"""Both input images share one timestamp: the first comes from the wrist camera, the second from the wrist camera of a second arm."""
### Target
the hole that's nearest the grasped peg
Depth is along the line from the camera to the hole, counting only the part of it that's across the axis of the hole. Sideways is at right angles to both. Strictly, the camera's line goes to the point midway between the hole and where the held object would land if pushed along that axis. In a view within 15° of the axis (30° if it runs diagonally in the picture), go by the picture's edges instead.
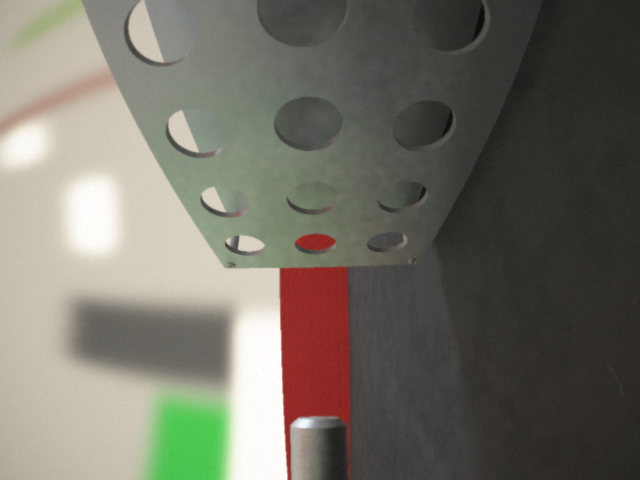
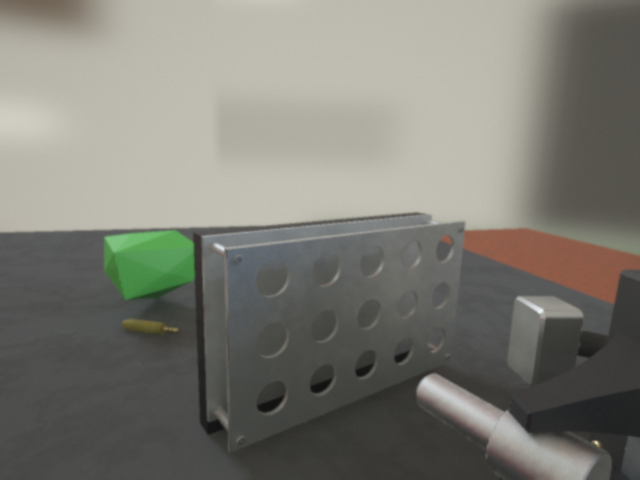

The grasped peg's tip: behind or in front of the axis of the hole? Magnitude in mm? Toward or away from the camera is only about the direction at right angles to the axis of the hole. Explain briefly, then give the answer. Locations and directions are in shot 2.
Shot 2: leading end at (425, 388), hole at (325, 326)
Shot 1: leading end at (318, 417), hole at (313, 199)
Let g be the gap along the axis, d the offset away from shot 2's camera, and s the offset downward in shot 2
s ≈ 0.7 mm
In shot 2 it looks 48.3 mm out along the axis: 0.68 g + 0.73 d = 48.3
In shot 1 it looks 55.3 mm out along the axis: 0.78 g - 0.51 d + 0.35 s = 55.3
Solving: g = 70.8 mm, d = 0.3 mm
So: Behind, 0.3 mm
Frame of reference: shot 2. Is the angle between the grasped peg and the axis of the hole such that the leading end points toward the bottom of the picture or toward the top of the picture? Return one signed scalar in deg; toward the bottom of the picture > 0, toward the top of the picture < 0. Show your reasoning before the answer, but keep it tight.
Leading end at (425, 388)
50 mm back along its center line: (547, 463)
If it were straight, that would be at (547, 462)
The difference has a component of 0.4 px toward the bottom of the picture
At about 3.22 px/mm, that's 0.4 / 3.22 = 0.1 mm
Its back end leans asin(0.1 / 50) = 0° that way
So: 0
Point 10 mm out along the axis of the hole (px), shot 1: (313, 222)
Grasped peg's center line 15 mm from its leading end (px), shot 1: (319, 470)
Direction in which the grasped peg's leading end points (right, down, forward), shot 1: [-0.02, -0.86, 0.50]
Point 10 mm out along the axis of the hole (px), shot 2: (336, 333)
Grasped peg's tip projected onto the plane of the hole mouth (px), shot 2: (325, 327)
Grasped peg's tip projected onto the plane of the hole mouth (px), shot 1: (315, 199)
